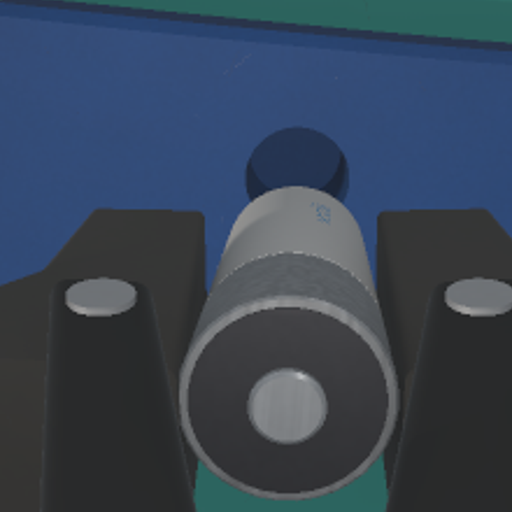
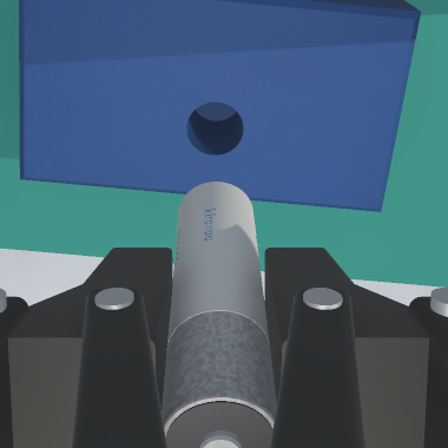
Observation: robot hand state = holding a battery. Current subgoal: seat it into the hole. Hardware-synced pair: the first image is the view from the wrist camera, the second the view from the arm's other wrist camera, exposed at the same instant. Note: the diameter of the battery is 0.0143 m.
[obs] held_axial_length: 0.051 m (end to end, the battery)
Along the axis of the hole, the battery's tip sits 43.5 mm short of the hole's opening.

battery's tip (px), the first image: (295, 252)
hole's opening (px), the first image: (297, 178)
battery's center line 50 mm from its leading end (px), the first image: (287, 403)
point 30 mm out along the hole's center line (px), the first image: (301, 224)
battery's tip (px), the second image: (215, 213)
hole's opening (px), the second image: (215, 129)
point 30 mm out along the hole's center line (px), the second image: (212, 182)
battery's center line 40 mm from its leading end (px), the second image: (219, 377)
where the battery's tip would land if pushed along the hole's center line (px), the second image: (218, 128)
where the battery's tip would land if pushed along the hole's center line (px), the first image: (291, 179)
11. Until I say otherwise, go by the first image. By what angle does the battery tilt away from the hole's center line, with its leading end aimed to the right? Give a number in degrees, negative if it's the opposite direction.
1.4
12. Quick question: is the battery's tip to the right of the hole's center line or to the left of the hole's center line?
left
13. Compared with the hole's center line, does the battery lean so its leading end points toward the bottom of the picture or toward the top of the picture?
down
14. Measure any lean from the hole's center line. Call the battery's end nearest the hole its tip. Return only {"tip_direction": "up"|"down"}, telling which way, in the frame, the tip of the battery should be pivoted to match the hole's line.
{"tip_direction": "up"}
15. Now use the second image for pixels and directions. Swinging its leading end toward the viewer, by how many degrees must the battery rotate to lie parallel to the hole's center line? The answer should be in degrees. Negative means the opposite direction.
-2.4
